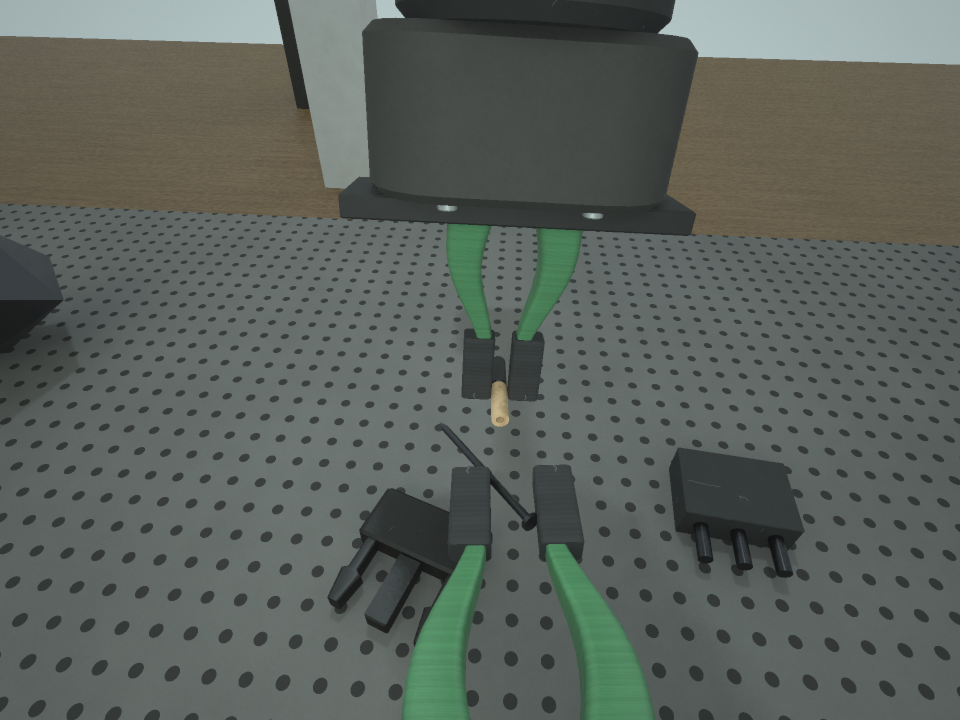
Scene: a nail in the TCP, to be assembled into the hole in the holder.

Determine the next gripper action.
Swing the nail's back end 33 degrees left and 4 degrees to the far side, pivoting on its tip. Move the nail 17.7 mm right and 2.4 mm to the far side. Then push it straight in.
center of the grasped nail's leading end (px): [439, 422]
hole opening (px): [500, 419]
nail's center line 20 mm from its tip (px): [477, 463]
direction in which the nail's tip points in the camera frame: [-0.54, -0.45, 0.71]
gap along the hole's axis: 4.6 mm
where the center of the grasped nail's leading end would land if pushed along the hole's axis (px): [440, 412]
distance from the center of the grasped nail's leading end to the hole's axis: 17.8 mm
